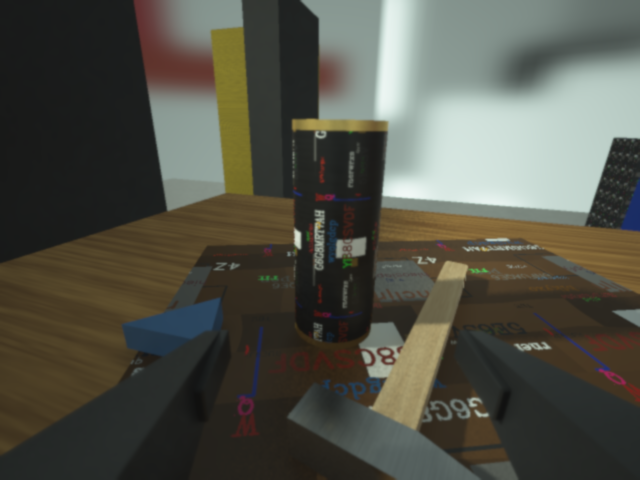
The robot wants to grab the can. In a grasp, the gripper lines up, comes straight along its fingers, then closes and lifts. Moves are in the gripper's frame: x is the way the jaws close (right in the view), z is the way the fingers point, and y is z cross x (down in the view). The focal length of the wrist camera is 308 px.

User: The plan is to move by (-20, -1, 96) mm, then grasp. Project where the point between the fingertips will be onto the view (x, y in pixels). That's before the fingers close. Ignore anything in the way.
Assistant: (296, 236)

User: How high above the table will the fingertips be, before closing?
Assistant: 68 mm

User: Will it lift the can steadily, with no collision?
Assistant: No

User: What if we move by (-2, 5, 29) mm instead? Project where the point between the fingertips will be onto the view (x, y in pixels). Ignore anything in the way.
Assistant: (333, 307)

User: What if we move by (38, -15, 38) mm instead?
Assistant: (428, 252)

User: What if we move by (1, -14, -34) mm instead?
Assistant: (368, 397)

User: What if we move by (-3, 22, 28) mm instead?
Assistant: (328, 342)

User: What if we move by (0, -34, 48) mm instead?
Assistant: (337, 201)

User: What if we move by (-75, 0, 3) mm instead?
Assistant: (107, 337)

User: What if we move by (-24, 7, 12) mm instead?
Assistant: (273, 338)
